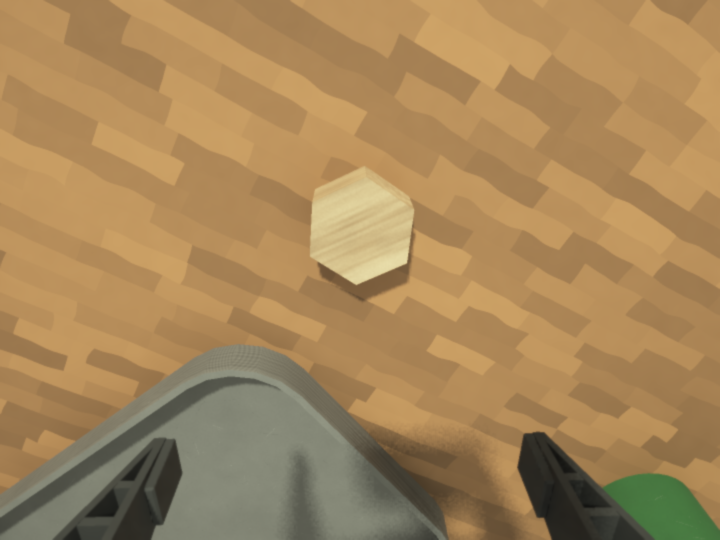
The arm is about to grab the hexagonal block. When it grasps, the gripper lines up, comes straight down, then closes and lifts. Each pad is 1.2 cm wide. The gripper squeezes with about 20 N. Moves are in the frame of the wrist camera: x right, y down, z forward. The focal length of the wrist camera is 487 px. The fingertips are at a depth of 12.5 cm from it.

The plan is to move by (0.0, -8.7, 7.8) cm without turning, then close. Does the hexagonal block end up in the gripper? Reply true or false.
false

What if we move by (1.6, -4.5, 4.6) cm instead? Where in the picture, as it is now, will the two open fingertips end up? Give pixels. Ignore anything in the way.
(274, 275) and (522, 273)

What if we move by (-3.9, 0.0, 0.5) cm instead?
(37, 446) and (366, 441)
